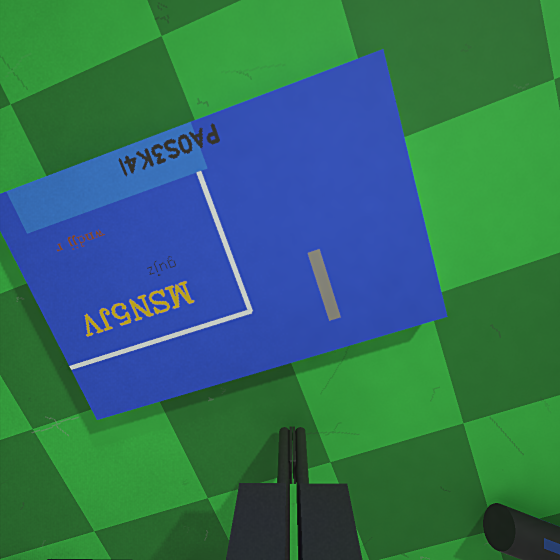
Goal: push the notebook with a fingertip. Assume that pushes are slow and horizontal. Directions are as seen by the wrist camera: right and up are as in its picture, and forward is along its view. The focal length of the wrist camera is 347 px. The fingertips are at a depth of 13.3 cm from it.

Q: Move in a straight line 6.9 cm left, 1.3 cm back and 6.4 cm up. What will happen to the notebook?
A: It slides, and turns clockwise by about 35° (seen from above).
